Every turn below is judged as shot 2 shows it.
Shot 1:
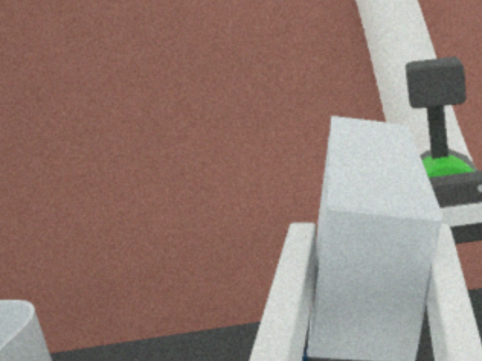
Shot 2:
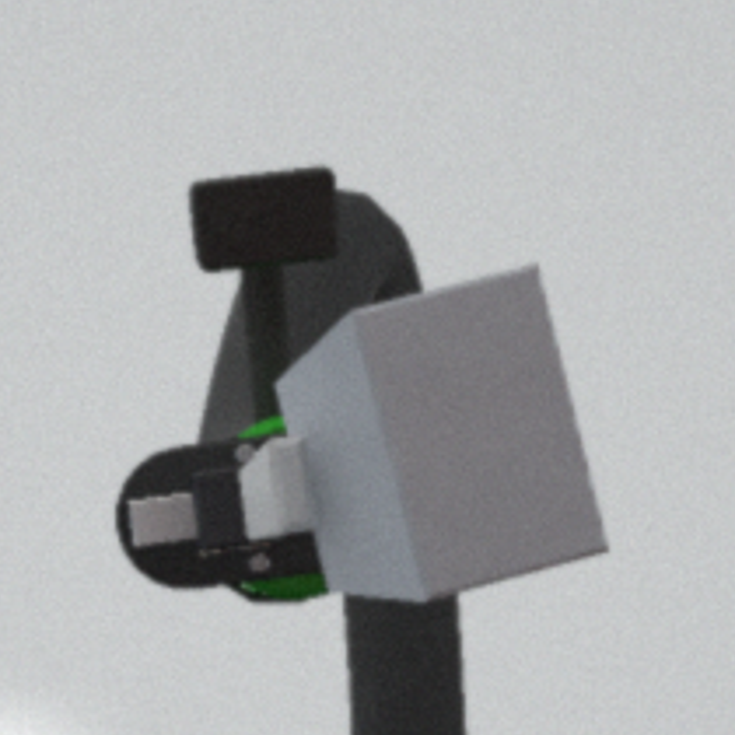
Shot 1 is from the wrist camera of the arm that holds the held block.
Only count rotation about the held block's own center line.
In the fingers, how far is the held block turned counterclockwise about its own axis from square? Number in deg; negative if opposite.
+7.3
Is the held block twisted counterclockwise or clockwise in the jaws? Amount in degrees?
counterclockwise, 7.3°
